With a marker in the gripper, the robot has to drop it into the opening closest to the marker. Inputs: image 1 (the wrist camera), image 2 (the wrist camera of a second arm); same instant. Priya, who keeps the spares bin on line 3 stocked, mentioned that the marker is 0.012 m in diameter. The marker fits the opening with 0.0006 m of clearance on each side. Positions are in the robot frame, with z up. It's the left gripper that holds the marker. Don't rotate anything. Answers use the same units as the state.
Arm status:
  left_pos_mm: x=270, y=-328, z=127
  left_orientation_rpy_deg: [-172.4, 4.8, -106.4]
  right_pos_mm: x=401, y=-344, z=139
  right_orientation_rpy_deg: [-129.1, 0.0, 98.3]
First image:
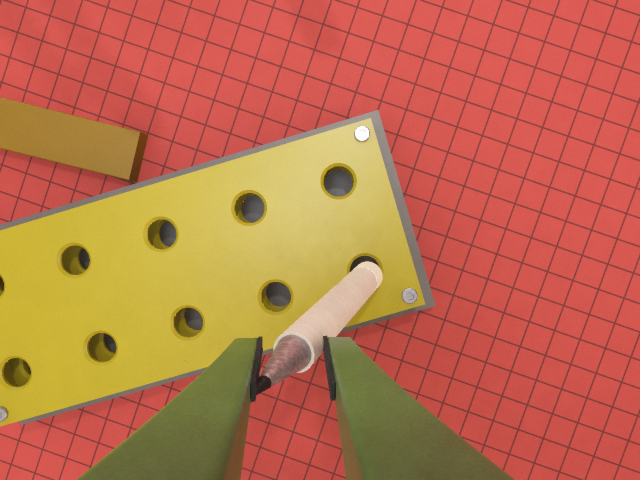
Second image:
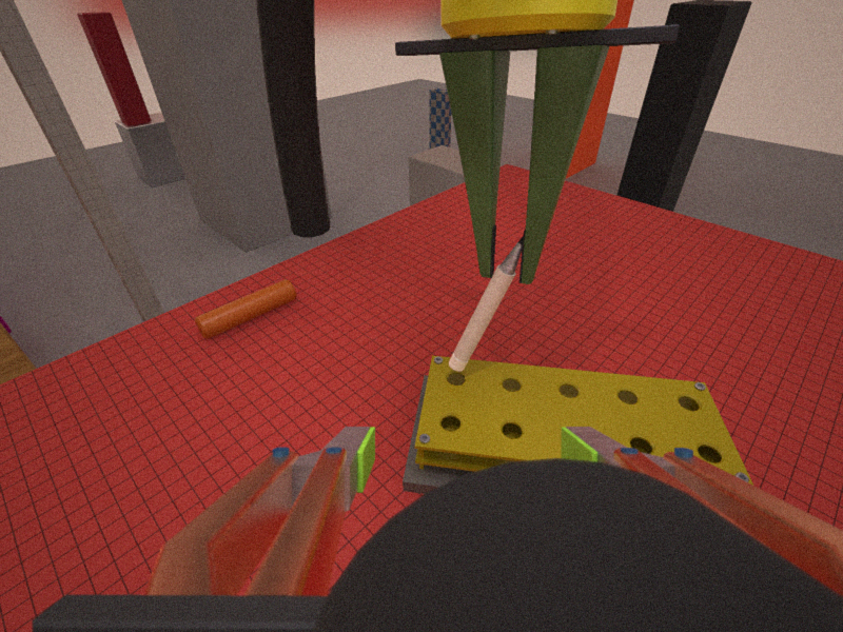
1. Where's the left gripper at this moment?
x=270, y=-328, z=127
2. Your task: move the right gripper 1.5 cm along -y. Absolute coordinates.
x=401, y=-359, z=139
